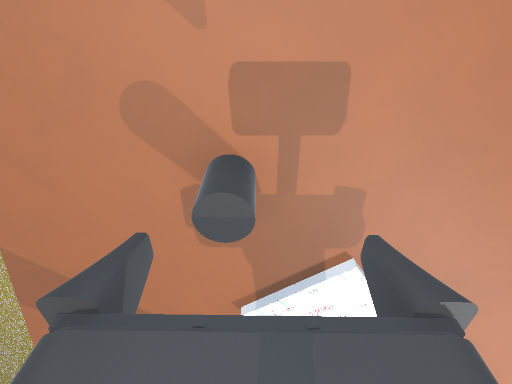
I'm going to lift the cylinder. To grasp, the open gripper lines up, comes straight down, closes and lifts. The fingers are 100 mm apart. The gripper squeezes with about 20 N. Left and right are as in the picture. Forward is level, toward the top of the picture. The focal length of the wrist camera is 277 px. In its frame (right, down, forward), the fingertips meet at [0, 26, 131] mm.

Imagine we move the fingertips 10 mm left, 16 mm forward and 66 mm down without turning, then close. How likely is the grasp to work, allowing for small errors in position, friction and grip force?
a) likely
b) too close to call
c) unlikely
c
